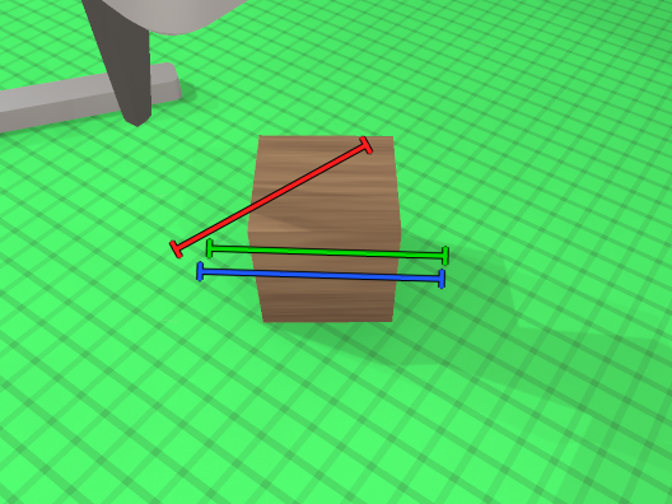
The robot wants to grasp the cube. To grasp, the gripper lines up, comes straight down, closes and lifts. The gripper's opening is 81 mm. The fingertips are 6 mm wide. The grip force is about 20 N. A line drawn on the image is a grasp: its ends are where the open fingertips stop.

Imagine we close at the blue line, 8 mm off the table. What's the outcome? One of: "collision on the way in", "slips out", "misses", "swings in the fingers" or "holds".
holds
